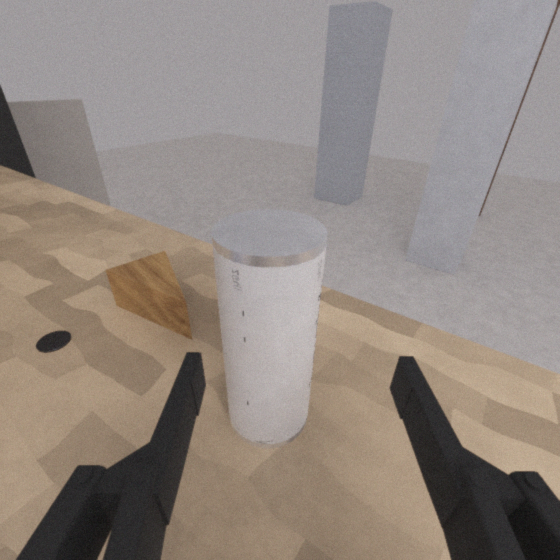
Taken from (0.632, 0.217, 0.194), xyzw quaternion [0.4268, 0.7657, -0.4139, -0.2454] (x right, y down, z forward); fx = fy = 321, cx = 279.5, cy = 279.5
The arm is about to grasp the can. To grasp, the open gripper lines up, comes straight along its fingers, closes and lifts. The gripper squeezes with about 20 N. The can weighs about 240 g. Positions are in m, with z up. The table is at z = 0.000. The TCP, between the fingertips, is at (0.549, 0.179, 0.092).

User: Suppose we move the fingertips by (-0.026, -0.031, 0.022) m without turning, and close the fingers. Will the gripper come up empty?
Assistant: No.

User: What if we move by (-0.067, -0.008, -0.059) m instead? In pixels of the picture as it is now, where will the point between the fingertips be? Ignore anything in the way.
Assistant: (330, 360)

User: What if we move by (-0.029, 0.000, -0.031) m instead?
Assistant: (322, 374)

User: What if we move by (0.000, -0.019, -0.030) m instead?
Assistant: (260, 396)

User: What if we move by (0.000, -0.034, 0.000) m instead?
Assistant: (232, 339)

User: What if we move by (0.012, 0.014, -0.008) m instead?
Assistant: (315, 420)

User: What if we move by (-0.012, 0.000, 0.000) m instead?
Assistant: (312, 352)

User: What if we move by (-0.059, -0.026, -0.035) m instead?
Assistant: (303, 331)

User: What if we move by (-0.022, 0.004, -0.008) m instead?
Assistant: (328, 354)
